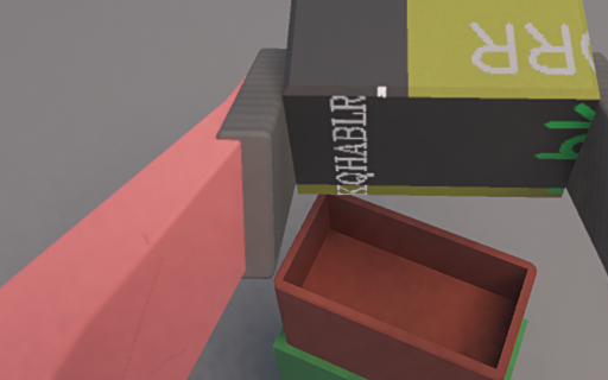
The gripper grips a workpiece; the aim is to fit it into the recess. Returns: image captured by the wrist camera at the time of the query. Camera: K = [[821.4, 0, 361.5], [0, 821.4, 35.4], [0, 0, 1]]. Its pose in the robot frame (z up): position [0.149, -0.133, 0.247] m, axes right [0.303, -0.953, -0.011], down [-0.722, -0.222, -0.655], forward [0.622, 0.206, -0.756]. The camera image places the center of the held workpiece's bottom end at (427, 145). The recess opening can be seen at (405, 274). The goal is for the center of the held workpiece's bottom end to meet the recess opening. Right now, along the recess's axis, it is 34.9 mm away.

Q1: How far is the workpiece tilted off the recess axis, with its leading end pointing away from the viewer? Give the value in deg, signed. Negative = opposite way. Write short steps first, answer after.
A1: If it were straight, the workpiece would be seen about 33° from end-on
It's seen about 30° from end-on
Its top leans 33 - 30 = 3° toward the viewer, so its leading end points away from the viewer
Answer: 3
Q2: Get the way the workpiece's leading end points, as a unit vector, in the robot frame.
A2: [0.06, 0.02, -1.00]
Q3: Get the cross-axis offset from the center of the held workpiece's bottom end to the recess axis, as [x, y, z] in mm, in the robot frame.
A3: [-7.5, 0.6, 0.0]
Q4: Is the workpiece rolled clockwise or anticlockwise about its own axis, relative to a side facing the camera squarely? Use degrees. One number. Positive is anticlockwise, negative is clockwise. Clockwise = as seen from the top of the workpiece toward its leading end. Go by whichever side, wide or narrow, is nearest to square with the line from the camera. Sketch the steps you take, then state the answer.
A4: Across its leading end, its midline runs from (308, 143) to (547, 147)
Square to the camera, that would run from (309, 132) to (547, 158)
So it's rolled about 6° anticlockwise
Answer: 6
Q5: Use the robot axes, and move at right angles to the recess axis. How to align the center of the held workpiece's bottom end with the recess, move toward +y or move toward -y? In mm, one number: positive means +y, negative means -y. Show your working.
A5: Move to the right ≈ -2.1 mm, along [0.19, -0.98, 0.00]
Move away from the viewer ≈ -7.2 mm, along [0.98, 0.19, 0.00]
y: -2.1 × -0.98 + -7.2 × 0.19 = 0.7 mm
Answer: 0.7
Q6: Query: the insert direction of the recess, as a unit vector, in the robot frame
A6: [0.00, 0.00, -1.00]
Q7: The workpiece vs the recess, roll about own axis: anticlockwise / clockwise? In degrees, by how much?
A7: anticlockwise, 22°
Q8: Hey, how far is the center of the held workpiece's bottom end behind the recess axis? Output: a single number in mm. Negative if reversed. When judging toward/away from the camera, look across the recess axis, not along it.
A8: 7.2
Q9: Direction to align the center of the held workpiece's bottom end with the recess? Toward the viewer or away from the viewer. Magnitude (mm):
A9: toward, 7.2 mm
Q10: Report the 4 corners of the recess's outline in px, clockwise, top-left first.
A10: (327, 193), (528, 269), (496, 369), (282, 280)
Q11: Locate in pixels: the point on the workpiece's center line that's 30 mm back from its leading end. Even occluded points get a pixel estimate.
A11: (438, 37)
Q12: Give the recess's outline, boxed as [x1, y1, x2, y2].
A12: [282, 193, 528, 369]
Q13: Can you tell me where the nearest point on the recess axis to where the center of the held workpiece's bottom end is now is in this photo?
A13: (411, 181)
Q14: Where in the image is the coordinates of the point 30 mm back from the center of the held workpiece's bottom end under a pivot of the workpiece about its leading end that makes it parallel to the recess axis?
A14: (437, 27)
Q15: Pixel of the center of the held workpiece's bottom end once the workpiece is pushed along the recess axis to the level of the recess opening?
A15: (418, 241)
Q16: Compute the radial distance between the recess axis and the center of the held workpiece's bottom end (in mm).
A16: 7.5 mm
